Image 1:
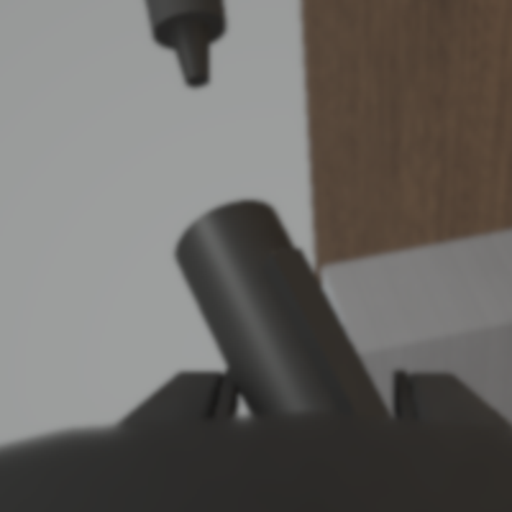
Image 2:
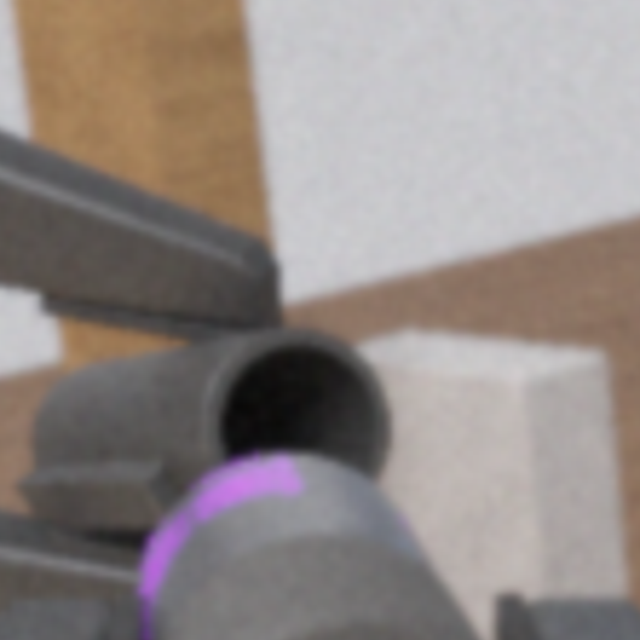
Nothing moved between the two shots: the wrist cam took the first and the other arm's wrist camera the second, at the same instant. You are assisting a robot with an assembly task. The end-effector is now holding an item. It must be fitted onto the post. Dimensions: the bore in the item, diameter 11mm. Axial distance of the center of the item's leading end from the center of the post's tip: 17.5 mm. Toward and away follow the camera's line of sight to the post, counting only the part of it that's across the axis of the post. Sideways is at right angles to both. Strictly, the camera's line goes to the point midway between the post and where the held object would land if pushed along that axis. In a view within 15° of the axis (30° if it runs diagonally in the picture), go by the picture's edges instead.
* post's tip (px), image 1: (197, 81)
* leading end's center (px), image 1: (225, 235)
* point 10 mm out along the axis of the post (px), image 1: (210, 160)
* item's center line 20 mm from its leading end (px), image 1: (295, 371)
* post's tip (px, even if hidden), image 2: (247, 504)
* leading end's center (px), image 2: (299, 427)
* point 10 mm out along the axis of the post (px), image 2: (229, 459)
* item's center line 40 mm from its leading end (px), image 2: (131, 441)
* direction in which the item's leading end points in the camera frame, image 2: [0.33, 0.04, -0.94]
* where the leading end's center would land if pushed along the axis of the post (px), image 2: (337, 503)
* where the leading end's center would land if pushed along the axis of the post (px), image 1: (203, 101)
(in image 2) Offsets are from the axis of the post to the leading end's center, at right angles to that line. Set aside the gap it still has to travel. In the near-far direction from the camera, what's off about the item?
It's too far from the camera.
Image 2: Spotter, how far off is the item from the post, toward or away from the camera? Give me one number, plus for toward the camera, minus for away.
-2.2 mm
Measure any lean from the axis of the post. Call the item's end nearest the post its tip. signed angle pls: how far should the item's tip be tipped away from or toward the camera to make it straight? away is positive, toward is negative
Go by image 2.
+9.9°
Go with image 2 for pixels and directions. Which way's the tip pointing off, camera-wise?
Toward the camera.
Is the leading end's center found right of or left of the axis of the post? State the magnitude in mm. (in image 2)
right, 4.9 mm
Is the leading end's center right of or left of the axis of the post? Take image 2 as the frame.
right
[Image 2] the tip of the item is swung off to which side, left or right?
right
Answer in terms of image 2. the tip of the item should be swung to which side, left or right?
left
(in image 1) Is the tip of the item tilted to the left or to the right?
The tip is tilted to the left.
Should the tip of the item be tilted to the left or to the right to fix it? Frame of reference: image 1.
The tip should be tilted to the right.
